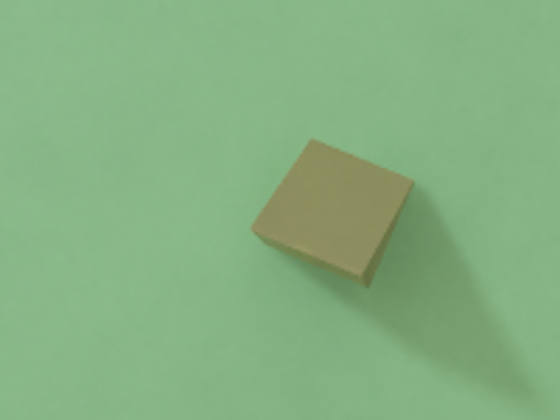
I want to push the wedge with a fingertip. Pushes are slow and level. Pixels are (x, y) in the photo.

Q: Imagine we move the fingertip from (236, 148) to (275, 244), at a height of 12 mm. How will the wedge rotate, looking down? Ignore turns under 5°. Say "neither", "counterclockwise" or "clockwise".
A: counterclockwise

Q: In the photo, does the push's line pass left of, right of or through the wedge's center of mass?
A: Left of it

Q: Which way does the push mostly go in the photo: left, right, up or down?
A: down
